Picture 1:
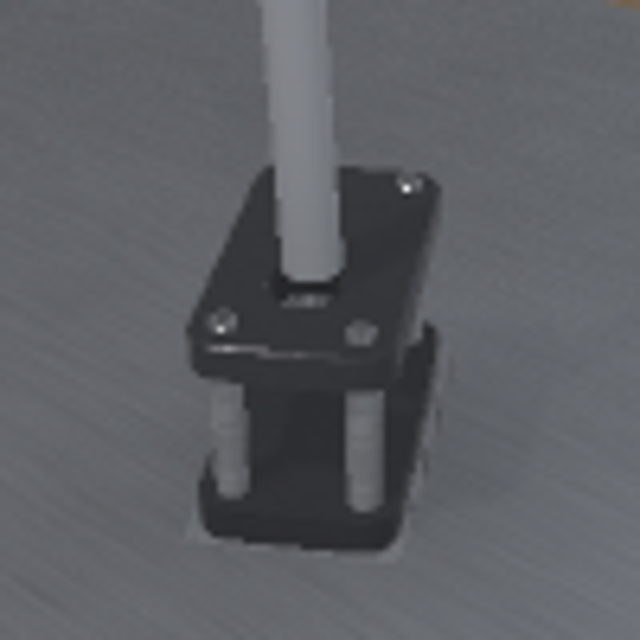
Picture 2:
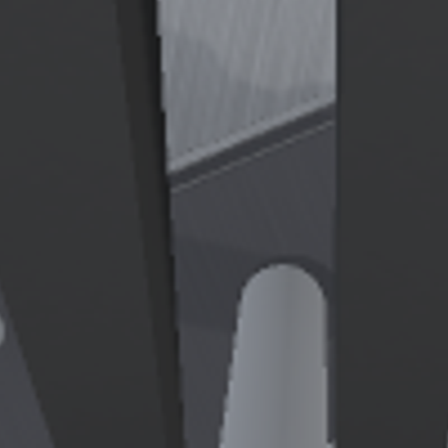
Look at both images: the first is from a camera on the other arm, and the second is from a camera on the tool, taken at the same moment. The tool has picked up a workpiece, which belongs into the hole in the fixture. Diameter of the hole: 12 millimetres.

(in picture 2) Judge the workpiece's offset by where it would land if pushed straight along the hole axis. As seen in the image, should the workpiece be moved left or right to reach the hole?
Right
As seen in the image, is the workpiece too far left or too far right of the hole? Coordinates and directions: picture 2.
Too far left
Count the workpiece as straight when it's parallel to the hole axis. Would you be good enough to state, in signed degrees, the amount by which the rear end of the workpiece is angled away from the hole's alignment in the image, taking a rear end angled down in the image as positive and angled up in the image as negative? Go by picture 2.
+3°
